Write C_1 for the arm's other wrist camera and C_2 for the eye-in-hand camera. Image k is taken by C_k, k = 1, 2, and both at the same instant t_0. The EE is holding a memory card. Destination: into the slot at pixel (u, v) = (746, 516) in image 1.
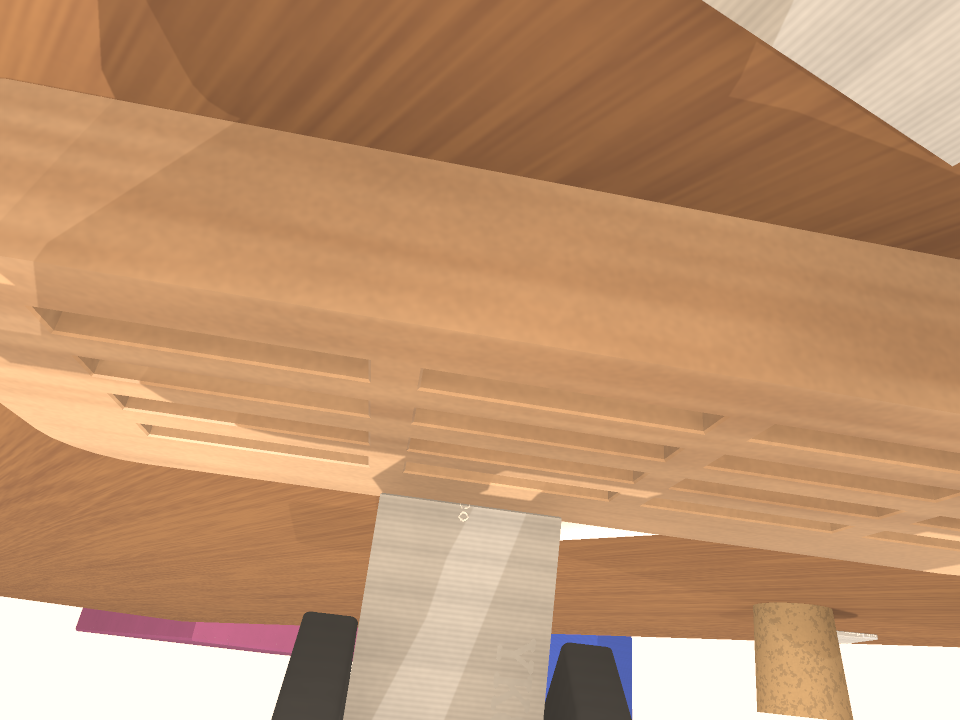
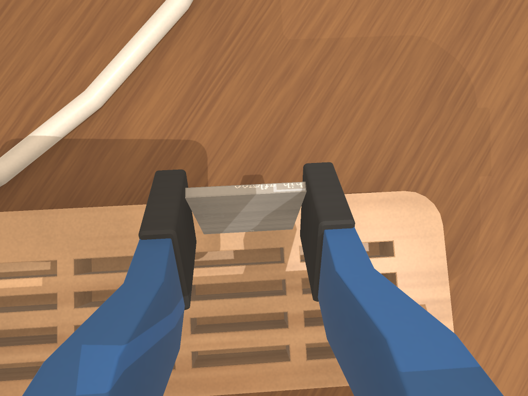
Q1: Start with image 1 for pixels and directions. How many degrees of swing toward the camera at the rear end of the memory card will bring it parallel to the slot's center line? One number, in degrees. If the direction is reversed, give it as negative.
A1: +11

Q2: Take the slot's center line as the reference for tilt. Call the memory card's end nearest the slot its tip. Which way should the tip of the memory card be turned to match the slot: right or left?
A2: Left

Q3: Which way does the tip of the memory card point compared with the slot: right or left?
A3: Right

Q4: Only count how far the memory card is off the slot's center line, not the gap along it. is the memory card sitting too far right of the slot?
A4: no

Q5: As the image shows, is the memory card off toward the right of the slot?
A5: No
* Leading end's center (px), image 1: (471,505)
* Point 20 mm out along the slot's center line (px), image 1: (762,692)
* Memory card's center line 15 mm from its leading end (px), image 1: (455,626)
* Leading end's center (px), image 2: (248,228)
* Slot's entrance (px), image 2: (122,264)
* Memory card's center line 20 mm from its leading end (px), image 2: (246,206)
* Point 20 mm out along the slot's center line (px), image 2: (95,269)
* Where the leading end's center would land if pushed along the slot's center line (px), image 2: (248,228)
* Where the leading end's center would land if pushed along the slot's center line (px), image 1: (472,494)
